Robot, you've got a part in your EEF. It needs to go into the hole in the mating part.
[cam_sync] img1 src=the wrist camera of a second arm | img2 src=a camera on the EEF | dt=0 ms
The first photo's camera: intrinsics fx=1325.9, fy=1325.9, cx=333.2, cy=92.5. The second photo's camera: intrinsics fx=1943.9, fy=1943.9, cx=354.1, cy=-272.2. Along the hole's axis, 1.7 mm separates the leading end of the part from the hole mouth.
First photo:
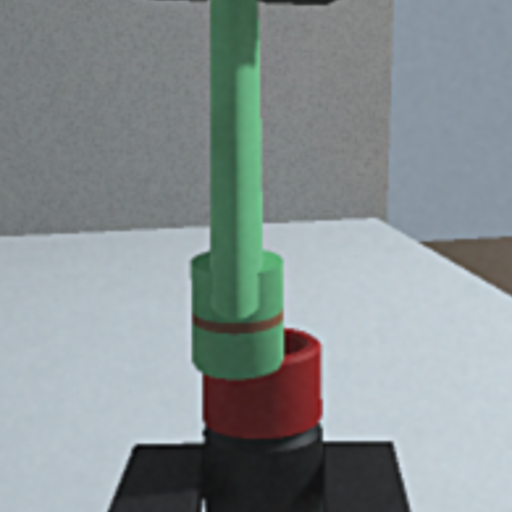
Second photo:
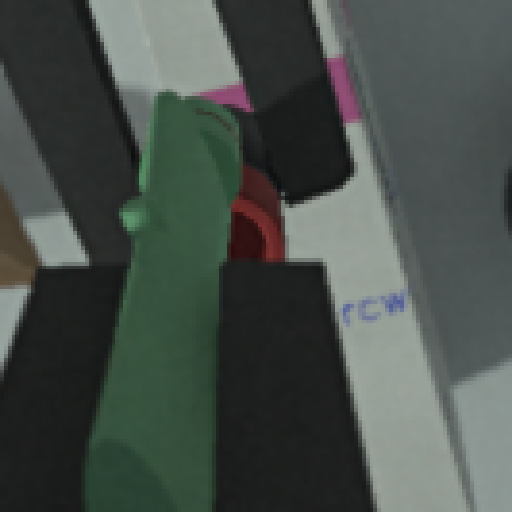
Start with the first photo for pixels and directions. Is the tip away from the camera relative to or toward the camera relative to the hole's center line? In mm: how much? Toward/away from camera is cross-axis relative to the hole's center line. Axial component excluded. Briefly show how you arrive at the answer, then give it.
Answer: The first photo: tip at [237, 362], hole at [261, 343]
The second photo: tip at [193, 141], hole at [219, 255]
Let g be the gap along the axis, d the offset away from the first photo's camera, and s the offset to the right in the first photo
s ≈ -2.2 mm
In the first photo it looks -1.7 mm out along the axis: 0.95 g + 0.3 d = -1.7
In the second photo it looks -9.3 mm out along the axis: 0.39 g + 0.85 d + 0.34 s = -9.3
Solving: g = 1.6 mm, d = -10.8 mm
Answer: 10.8 mm toward

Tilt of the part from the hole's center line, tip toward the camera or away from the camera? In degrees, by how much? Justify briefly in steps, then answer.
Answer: If it were straight, the part would be seen about 72° from end-on
It's seen about 69° from end-on
Its rear end leans 72 - 69 = 3° toward the camera, so its tip points away from the camera
Answer: 3 deg away

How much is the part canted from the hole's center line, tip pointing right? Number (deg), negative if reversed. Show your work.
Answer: Tip at [237, 362]
30 mm back along its center line: [235, 22]
If it were straight, that would be at [232, 20]
The difference has a component of 3.1 px right
At about 11.89 px/mm, that's 3.1 / 11.89 = 0.3 mm
Its rear end leans asin(0.3 / 30) = 1° that way, so its tip points left
Answer: -1
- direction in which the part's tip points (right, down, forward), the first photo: [0.00, 0.99, 0.17]
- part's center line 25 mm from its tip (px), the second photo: [182, 250]
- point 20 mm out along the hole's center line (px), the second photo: [221, 363]
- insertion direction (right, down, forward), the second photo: [-0.08, -0.14, 0.99]
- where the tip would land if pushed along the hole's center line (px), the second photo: [193, 134]
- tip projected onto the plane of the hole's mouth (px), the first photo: [238, 381]

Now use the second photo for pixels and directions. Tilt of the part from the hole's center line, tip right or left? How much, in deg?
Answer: 1 deg right

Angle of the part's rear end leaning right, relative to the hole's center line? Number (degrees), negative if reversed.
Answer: -1

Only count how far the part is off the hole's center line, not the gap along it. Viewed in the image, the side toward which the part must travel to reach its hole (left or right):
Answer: Right

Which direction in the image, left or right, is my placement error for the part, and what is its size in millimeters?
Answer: Left, 2.2 mm
